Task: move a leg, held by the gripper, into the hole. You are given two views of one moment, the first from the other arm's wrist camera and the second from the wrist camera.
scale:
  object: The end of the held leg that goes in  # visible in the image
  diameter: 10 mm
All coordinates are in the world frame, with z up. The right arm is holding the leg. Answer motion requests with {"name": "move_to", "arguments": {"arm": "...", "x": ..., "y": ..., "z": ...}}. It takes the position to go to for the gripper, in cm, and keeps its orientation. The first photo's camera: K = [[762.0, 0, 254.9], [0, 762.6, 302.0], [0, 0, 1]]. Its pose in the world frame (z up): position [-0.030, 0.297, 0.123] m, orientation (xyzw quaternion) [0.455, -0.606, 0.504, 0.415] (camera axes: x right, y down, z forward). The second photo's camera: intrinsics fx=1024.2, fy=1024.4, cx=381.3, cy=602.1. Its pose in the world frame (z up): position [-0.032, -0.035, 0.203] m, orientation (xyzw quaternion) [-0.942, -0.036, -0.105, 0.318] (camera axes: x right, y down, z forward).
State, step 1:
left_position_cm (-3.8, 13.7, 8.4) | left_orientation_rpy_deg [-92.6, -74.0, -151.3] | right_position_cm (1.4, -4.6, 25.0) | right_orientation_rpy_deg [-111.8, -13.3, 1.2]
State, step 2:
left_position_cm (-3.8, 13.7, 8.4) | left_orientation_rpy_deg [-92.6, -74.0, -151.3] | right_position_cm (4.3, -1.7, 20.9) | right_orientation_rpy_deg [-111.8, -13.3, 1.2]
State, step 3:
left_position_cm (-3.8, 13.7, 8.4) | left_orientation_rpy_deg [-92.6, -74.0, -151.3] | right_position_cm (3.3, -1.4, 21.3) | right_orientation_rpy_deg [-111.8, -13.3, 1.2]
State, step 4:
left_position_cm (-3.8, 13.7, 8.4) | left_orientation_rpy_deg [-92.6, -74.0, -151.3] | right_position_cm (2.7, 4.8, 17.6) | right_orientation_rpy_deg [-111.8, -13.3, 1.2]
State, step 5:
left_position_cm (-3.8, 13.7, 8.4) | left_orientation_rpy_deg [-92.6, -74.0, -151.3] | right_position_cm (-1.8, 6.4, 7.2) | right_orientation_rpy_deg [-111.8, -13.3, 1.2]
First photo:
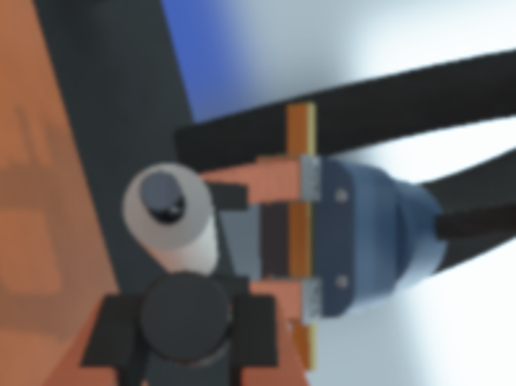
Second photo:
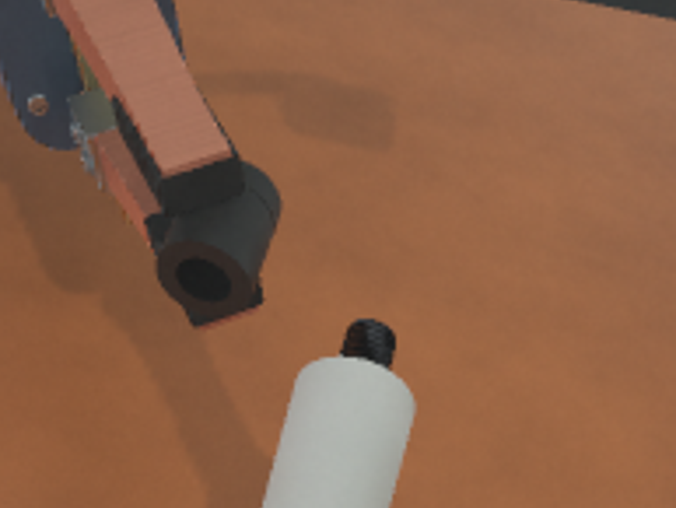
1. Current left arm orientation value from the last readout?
[-92.6, -74.0, -151.3]
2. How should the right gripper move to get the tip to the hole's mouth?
{"name": "move_to", "arguments": {"arm": "right", "x": -5.0, "y": 6.9, "z": 7.3}}
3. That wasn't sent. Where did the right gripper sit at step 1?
(1.4, -4.6, 25.0)
